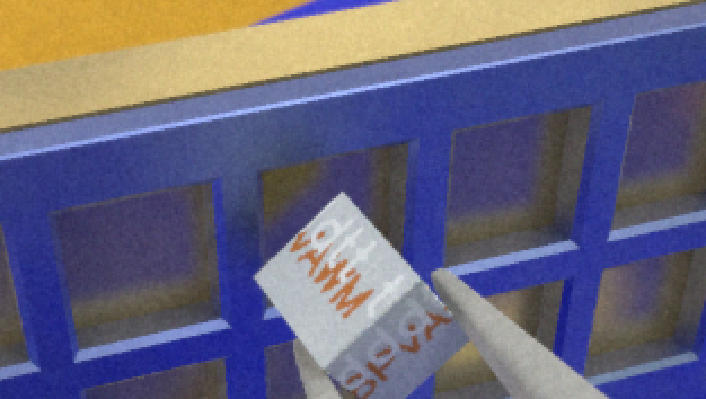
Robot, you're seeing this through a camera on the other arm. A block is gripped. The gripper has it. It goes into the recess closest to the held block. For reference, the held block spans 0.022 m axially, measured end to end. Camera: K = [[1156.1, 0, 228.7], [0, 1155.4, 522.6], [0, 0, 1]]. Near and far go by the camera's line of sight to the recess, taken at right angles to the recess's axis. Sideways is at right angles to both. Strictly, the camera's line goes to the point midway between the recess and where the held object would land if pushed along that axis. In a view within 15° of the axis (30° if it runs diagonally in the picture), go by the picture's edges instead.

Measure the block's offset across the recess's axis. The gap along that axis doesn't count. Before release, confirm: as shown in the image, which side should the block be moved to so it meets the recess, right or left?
Right
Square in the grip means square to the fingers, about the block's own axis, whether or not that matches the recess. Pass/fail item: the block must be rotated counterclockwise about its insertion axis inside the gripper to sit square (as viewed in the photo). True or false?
False
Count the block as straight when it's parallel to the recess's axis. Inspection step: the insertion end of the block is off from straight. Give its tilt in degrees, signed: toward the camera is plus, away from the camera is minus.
9°
